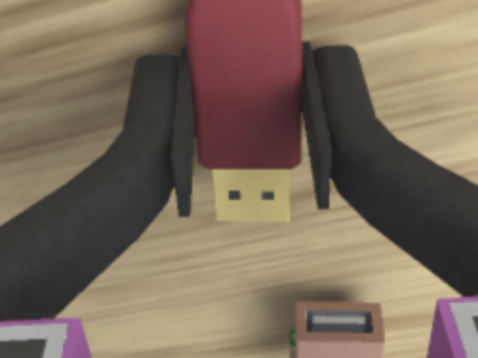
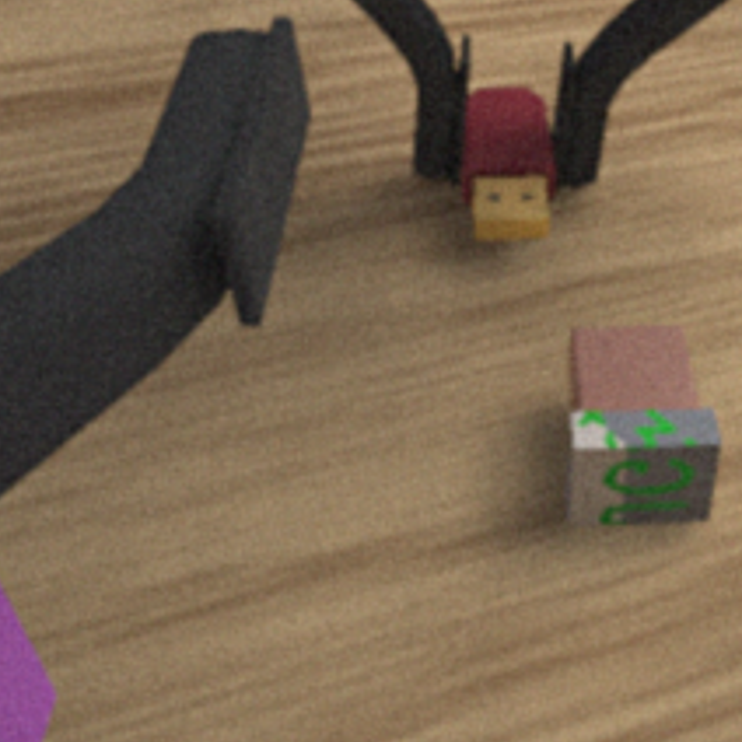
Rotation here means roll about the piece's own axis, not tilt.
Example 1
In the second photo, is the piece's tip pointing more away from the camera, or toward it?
Toward
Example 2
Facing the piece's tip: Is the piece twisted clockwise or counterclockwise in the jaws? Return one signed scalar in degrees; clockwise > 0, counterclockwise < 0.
-5
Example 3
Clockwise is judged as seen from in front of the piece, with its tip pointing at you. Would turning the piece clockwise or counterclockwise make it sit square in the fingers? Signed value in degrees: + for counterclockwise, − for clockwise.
-5
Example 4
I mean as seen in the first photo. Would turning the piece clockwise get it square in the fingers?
No
